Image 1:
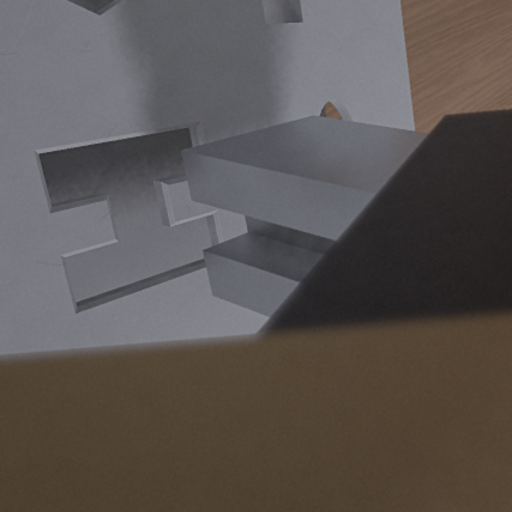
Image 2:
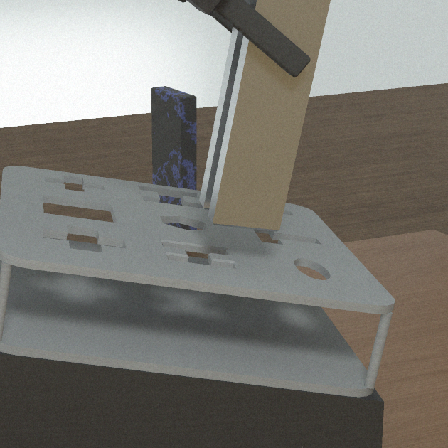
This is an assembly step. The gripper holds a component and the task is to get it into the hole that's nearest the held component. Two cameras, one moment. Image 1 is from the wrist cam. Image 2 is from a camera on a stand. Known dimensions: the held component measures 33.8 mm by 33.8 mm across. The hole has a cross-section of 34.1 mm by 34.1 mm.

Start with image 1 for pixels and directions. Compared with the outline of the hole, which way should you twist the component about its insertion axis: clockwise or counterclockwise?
Twist it clockwise.

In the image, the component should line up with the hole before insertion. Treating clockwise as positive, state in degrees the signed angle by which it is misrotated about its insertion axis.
-4°

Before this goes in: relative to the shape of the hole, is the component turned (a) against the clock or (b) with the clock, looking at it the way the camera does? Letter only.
a

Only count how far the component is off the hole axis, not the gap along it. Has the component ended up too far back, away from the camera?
Yes

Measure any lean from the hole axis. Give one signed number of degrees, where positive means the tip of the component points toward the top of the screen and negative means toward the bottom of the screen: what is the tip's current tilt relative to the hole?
4

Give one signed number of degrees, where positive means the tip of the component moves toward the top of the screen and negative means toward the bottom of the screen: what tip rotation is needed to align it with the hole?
-4

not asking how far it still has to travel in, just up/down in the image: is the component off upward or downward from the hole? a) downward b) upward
b

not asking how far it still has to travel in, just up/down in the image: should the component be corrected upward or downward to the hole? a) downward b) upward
a

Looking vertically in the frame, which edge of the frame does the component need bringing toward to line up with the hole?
The bottom edge
